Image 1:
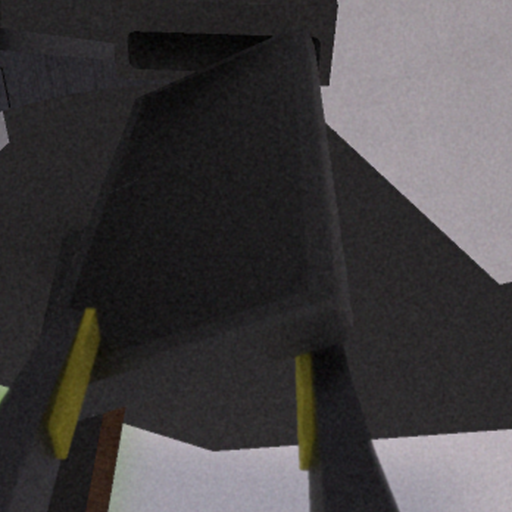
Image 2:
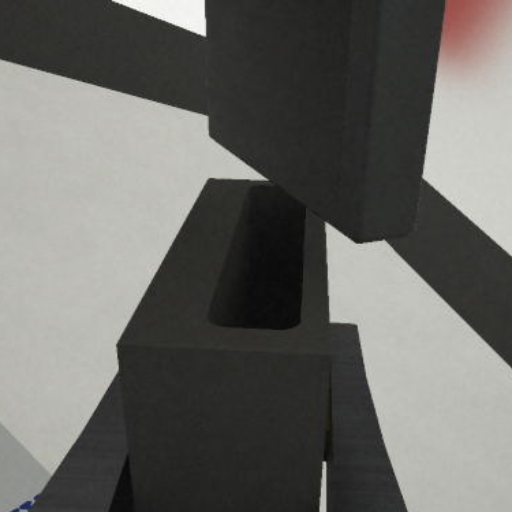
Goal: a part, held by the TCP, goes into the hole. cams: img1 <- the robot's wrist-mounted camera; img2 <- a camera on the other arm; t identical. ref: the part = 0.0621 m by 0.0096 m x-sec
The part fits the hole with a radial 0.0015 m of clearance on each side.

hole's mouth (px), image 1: (223, 53)
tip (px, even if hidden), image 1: (222, 75)
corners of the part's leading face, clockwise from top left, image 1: (137, 100), (303, 26), (311, 48), (148, 119)
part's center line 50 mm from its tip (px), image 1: (211, 143)
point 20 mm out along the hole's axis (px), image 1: (220, 75)
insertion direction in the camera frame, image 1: [0.04, -0.65, 0.76]
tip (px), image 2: (289, 178)
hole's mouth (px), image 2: (268, 238)
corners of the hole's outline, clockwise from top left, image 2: (249, 184), (306, 186), (300, 330), (203, 326)
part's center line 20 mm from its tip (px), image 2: (293, 48)
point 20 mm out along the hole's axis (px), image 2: (270, 120)
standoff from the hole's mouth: 10.8 mm
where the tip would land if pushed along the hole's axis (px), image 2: (287, 239)
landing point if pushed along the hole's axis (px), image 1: (223, 63)
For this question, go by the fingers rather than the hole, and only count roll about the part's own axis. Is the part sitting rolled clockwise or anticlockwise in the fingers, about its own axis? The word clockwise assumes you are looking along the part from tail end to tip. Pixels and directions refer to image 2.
anticlockwise
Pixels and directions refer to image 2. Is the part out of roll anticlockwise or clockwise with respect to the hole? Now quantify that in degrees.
anticlockwise, 26°
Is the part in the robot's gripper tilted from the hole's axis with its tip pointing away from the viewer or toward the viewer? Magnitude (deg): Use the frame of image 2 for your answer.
0°
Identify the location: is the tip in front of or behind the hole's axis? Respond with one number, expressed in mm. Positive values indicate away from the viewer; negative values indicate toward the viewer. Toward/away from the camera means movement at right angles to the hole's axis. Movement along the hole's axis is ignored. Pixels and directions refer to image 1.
+3.2
